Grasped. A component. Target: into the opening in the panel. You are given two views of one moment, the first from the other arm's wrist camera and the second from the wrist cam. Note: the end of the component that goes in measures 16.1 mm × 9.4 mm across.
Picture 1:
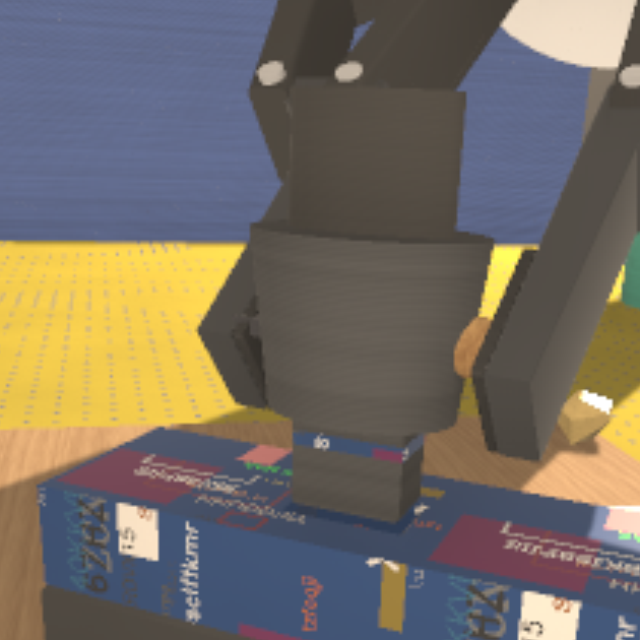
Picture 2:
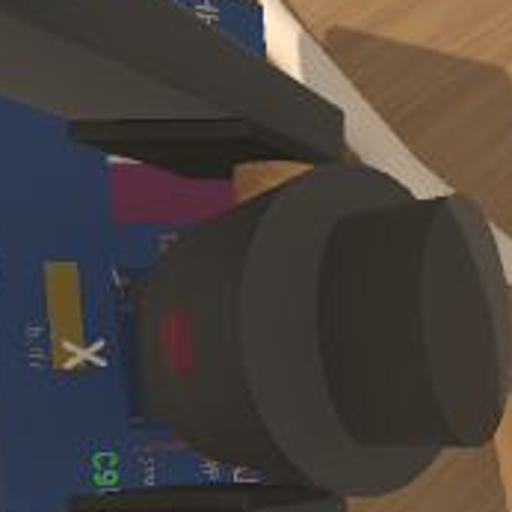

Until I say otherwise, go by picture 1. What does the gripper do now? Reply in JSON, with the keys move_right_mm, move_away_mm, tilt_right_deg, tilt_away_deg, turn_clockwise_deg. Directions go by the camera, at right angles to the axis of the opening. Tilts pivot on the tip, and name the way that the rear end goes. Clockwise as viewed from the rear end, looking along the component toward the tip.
{"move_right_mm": 0.0, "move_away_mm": 0.0, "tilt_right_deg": 0, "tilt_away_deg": 0, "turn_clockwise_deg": 0}

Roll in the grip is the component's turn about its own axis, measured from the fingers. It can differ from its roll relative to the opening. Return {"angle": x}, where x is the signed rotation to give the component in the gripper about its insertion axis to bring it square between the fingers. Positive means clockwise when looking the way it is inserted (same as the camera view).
{"angle": 4}

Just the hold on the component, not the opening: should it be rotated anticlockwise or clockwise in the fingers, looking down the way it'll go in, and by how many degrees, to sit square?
Clockwise, 4°
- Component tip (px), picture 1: [356, 502]
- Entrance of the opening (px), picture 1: [355, 508]
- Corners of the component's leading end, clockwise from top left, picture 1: [294, 502], [320, 483], [416, 501], [396, 523]
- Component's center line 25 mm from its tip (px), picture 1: [364, 329]
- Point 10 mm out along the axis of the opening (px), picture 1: [358, 442]
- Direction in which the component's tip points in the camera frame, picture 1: [-0.04, 0.94, 0.33]
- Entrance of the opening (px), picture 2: [173, 347]
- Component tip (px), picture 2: [177, 346]
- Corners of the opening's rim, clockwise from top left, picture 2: [122, 276], [209, 275], [220, 414], [135, 422]
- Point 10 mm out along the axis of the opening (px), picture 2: [217, 343]
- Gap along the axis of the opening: 1 mm
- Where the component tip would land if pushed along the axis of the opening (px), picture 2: [173, 347]
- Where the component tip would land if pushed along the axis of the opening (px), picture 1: [355, 508]

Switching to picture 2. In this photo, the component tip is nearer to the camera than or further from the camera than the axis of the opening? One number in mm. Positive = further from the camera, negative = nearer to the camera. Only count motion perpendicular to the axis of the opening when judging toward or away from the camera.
0
